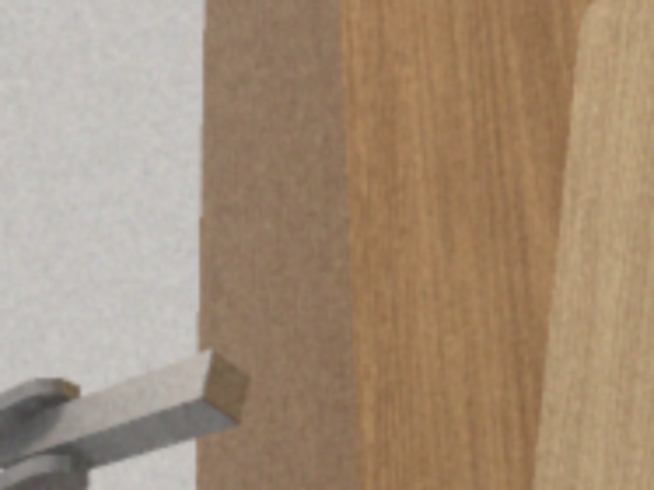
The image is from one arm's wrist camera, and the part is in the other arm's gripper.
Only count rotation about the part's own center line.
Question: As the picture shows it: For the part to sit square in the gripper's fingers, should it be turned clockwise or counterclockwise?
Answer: Counterclockwise
